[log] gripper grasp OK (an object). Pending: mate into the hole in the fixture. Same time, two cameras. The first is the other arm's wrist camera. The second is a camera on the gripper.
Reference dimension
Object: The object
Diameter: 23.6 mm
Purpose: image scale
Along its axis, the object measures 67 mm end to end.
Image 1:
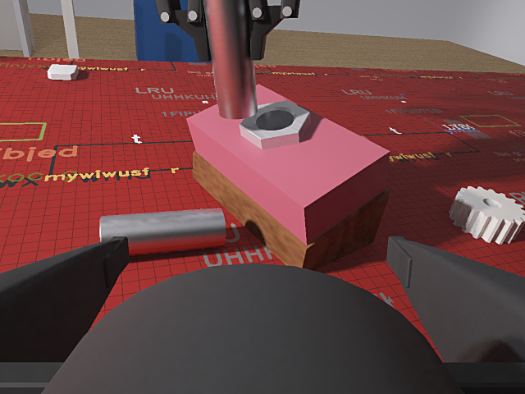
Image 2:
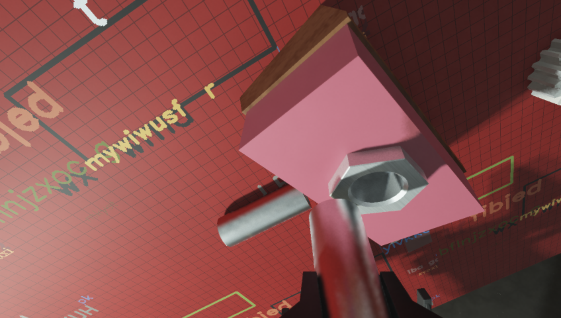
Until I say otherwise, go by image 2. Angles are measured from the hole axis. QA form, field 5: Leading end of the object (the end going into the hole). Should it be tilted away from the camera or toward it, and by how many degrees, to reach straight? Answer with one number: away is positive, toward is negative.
-7°

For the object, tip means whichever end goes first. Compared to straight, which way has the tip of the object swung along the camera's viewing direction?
Away from the camera

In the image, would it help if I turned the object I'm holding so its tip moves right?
Yes

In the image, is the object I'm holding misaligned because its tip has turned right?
No

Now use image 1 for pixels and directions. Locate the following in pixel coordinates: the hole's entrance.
[274, 118]

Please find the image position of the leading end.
[238, 111]

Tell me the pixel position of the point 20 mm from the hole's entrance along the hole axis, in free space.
[271, 88]

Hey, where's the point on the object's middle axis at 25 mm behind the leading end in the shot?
[233, 69]

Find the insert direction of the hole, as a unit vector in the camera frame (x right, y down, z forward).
[0.13, 0.72, 0.68]

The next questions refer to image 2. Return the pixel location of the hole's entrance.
[377, 190]

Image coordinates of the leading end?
[334, 216]

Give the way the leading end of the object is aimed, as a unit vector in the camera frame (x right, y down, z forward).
[0.00, -0.61, 0.79]

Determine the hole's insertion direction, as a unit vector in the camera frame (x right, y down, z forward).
[0.04, -0.72, 0.69]

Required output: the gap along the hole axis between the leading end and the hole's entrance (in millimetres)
10

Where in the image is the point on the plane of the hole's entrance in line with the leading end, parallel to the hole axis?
[332, 198]

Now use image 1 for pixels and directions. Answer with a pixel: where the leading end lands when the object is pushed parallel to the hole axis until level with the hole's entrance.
[241, 125]

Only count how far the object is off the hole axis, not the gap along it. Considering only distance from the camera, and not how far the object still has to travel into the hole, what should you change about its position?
Move it farther from the camera

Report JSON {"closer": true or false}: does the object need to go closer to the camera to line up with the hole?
{"closer": false}

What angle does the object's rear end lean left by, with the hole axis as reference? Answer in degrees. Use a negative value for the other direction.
-4
